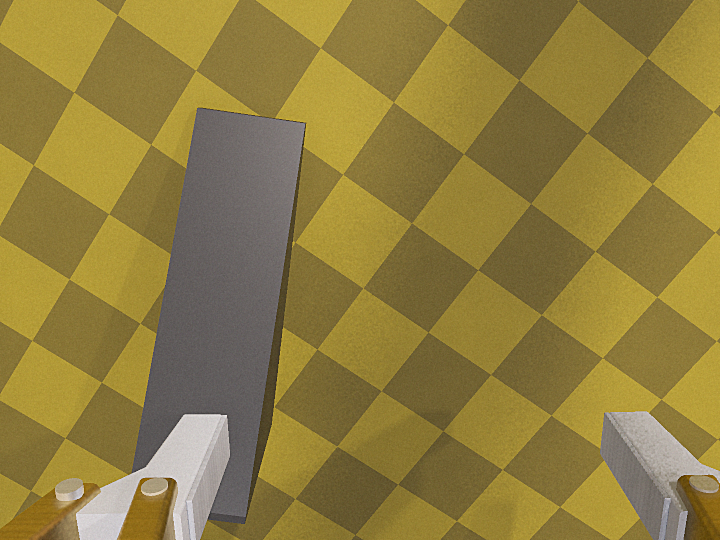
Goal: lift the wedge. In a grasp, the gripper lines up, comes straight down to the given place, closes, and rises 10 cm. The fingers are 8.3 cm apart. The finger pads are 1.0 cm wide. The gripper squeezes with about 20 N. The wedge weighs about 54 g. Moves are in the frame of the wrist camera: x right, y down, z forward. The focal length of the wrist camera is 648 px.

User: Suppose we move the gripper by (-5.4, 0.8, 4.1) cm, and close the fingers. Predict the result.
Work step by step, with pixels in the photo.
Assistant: Open fingertips: (68, 425) and (358, 423)
Their height above the table: 0.8 cm
Way in: clear.
The fingers overlap it by 3.7 cm from their tips.
Width at the pads: 2.8 cm
Once gripped, the pads press on it about 5° from head-on.
Weight: about 54 g
Center of mass: (223, 342), 3.0 cm horizontally from the middle of where it's gripped
The pads can hold that.
Answer: It's held firmly, and lifts cleanly.
